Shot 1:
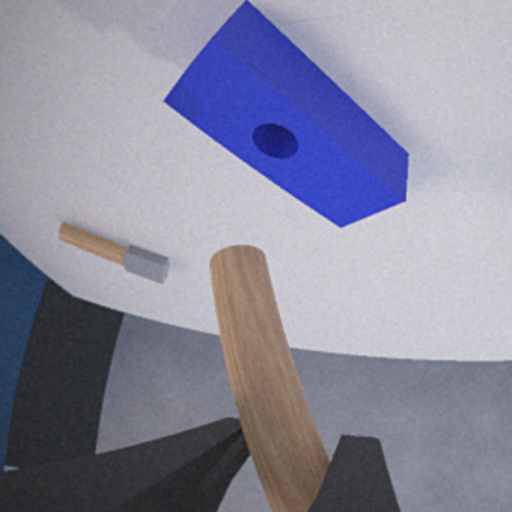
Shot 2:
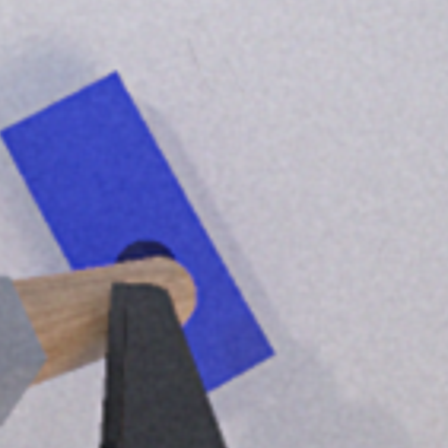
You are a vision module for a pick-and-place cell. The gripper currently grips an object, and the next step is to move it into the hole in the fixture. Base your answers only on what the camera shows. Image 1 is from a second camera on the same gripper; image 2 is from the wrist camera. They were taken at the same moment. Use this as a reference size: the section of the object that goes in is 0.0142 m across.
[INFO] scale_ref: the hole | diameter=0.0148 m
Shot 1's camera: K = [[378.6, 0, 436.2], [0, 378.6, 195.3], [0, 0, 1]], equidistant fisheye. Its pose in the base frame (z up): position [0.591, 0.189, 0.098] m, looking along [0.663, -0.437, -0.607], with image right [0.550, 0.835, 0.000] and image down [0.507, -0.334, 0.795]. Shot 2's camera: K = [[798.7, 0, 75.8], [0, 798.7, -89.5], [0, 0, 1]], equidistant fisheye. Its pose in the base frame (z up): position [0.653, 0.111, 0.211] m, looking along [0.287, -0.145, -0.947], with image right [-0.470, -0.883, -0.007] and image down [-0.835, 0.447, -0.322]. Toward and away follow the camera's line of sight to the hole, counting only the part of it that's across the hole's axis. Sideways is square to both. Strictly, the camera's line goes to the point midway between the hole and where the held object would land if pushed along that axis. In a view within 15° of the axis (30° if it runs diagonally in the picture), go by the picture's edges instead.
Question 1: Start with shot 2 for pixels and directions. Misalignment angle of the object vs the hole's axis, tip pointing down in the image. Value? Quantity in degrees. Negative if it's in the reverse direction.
+3
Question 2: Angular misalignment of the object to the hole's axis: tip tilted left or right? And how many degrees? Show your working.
Tip at (158, 295)
50 mm back along its center line: (24, 331)
If it were straight, that would be at (197, 354)
The difference has a component of 172.0 px left
At about 8.1 px/mm, that's 172.0 / 8.1 = 21.2 mm
Its tail end leans asin(21.2 / 50) = 25° that way, so its tip points right
=> right, 25°
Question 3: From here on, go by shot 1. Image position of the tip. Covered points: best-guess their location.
(237, 262)
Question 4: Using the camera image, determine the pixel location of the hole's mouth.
(275, 141)
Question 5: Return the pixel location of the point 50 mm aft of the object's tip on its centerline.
(297, 478)
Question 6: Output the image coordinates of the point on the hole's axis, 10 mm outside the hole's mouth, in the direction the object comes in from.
(265, 167)
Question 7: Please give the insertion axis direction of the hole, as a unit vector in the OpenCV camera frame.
[0.00, -0.79, 0.61]
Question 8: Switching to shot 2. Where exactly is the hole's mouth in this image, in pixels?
(145, 270)
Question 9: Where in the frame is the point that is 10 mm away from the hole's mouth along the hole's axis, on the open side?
(149, 275)
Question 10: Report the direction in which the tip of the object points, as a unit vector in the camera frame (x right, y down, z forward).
[0.43, 0.33, 0.84]
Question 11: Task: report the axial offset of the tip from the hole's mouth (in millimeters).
39.8 mm
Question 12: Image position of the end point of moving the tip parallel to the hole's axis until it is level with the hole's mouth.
(142, 269)
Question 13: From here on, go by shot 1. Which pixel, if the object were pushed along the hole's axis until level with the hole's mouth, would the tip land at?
(277, 141)
